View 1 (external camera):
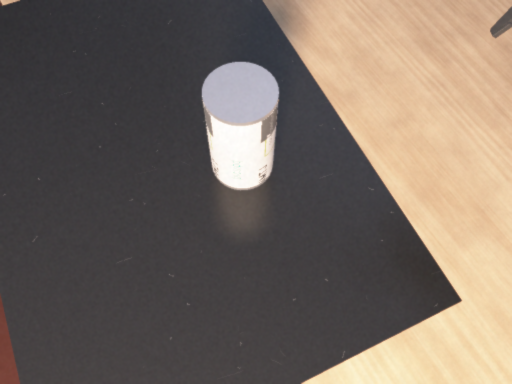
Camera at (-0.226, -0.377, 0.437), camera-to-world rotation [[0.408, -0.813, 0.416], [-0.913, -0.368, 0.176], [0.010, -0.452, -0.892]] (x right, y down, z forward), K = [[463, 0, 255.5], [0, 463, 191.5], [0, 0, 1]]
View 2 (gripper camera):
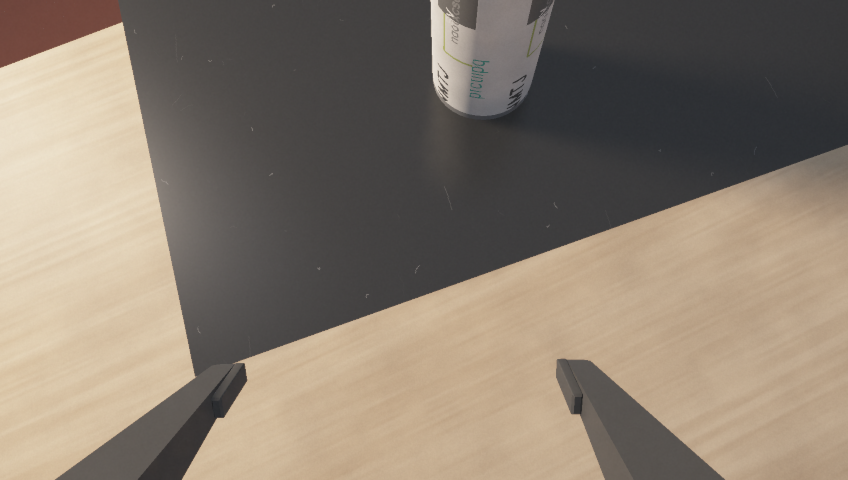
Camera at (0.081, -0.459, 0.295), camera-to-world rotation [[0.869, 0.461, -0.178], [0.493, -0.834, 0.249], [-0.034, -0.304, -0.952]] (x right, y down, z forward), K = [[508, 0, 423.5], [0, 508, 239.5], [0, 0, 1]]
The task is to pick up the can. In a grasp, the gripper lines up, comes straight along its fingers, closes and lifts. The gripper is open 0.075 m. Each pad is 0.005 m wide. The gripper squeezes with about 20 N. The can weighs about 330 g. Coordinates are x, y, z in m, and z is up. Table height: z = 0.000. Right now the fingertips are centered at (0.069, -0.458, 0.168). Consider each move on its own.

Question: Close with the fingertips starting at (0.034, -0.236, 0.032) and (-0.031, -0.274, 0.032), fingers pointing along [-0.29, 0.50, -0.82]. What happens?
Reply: It's held firmly, and lifts cleanly.

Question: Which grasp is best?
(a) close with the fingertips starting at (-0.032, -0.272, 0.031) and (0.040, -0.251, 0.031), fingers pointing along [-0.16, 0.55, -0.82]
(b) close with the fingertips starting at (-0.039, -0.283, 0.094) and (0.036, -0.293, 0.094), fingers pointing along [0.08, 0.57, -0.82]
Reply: (a)

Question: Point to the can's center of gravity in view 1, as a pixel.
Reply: (241, 131)

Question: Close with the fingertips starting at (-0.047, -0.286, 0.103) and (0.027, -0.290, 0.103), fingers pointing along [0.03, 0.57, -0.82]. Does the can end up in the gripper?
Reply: No

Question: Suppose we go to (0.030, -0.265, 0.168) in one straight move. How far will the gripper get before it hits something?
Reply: All the way

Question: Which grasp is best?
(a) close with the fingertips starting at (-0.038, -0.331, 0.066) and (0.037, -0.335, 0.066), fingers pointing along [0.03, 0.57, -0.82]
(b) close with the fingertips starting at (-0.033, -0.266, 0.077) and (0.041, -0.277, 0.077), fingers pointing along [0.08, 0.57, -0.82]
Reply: (b)

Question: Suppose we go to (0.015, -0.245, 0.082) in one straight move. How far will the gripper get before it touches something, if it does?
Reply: About 0.203 m

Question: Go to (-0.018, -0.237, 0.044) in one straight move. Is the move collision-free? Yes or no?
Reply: No

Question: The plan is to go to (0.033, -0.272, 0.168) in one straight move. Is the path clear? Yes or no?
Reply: Yes
